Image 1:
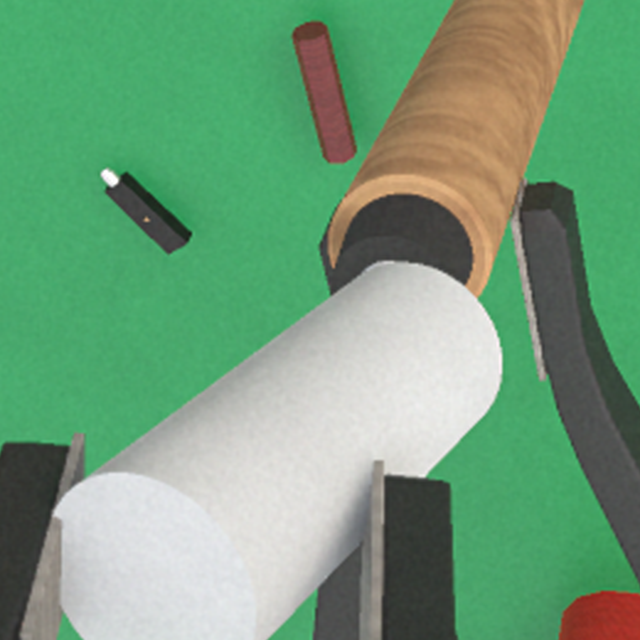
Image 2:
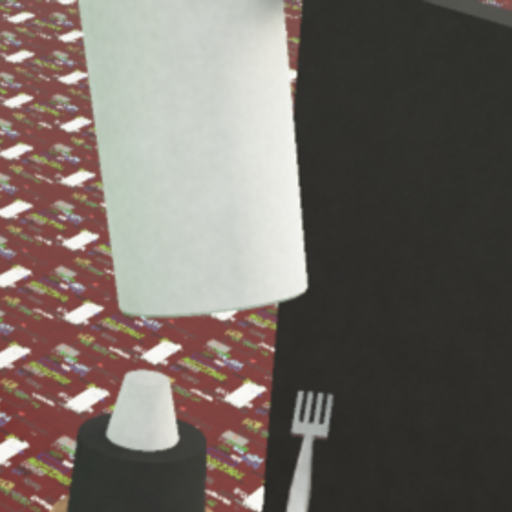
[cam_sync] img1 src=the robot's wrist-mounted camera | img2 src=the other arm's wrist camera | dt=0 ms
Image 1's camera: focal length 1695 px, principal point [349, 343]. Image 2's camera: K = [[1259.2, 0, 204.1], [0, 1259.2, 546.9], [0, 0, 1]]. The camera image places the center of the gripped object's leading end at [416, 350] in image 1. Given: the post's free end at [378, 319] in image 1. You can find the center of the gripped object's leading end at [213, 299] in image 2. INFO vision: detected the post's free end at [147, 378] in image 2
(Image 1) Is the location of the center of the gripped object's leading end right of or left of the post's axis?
Right
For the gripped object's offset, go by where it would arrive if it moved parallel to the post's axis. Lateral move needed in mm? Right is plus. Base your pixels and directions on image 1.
-4.5 mm
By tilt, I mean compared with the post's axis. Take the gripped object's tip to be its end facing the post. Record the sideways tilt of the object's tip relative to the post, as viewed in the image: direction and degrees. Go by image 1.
Right, 14°
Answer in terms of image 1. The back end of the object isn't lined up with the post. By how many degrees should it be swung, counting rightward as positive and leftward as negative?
+14°
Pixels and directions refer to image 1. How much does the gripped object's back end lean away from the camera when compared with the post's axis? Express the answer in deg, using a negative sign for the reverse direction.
-1
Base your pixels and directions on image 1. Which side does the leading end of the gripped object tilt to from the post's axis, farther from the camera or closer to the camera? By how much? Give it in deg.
1 deg farther
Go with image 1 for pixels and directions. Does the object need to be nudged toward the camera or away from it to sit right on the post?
Away from it
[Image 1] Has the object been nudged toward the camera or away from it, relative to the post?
Toward it
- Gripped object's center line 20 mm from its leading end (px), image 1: [318, 435]
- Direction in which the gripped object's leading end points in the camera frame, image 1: [0.44, -0.36, 0.82]
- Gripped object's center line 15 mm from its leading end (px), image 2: [195, 132]
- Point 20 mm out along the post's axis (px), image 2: [164, 165]
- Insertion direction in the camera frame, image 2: [-0.10, 0.88, 0.46]
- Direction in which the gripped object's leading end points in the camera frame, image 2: [0.11, 0.94, 0.33]
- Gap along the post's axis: 8.2 mm
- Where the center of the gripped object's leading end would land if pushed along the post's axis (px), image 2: [204, 381]
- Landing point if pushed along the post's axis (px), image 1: [431, 310]
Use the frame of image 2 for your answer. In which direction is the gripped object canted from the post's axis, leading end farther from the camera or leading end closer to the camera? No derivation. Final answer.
Closer
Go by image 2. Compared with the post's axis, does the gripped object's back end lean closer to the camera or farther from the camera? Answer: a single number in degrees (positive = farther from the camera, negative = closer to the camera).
+8
